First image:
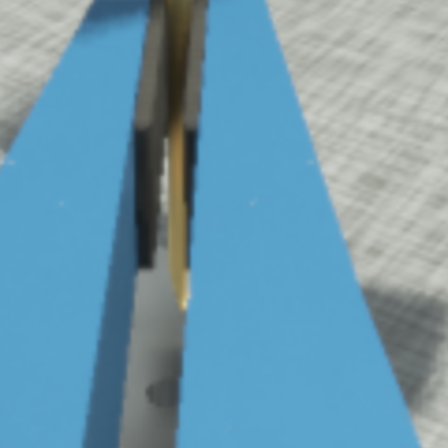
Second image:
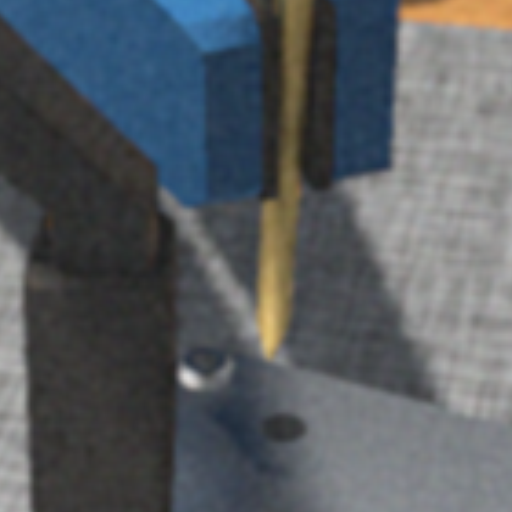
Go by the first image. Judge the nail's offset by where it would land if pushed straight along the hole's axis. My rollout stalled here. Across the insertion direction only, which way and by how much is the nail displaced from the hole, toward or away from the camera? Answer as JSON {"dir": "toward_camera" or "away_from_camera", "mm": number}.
{"dir": "away_from_camera", "mm": 2}
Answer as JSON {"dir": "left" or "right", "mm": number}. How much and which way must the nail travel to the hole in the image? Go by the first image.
{"dir": "left", "mm": 2}
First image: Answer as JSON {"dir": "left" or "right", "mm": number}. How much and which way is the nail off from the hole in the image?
{"dir": "right", "mm": 2}
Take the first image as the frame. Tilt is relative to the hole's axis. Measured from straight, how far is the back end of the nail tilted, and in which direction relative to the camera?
7.4°, away from the camera
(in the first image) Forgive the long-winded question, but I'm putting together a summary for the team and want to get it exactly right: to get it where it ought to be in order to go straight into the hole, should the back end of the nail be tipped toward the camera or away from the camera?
Toward
